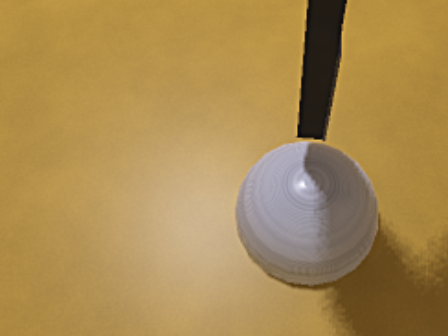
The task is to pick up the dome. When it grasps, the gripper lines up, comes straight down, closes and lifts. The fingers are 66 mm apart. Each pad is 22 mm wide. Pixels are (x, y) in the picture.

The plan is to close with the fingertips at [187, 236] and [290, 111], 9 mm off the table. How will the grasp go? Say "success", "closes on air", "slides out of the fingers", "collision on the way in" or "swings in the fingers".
slides out of the fingers
